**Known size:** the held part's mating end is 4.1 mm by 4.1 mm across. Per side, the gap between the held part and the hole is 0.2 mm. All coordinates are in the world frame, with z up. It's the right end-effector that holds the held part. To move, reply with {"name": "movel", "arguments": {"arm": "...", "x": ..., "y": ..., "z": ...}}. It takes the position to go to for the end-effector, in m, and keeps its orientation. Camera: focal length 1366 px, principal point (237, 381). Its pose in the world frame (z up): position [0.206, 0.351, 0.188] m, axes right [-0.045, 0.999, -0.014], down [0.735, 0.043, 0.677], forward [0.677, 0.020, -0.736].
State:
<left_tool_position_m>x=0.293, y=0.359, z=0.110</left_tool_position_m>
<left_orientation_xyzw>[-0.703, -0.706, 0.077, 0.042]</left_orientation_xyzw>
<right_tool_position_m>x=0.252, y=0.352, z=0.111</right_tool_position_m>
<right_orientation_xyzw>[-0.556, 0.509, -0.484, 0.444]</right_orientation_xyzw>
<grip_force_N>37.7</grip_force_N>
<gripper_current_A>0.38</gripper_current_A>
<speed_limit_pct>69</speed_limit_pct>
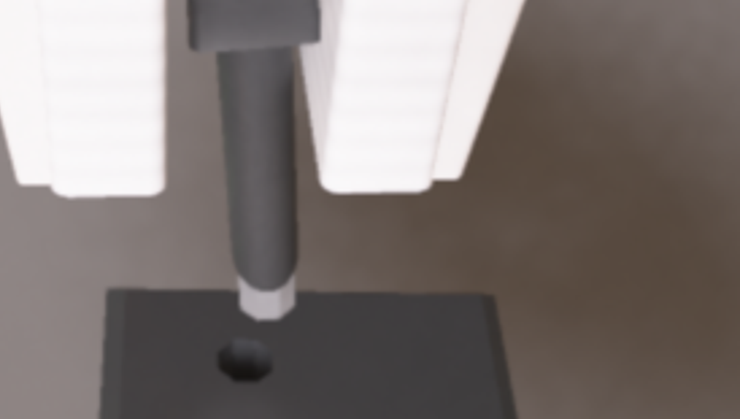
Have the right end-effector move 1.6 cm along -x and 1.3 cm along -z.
{"name": "movel", "arguments": {"arm": "right", "x": 0.236, "y": 0.352, "z": 0.098}}
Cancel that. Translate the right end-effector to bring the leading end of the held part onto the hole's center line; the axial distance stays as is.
{"name": "movel", "arguments": {"arm": "right", "x": 0.252, "y": 0.351, "z": 0.112}}
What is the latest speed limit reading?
69%
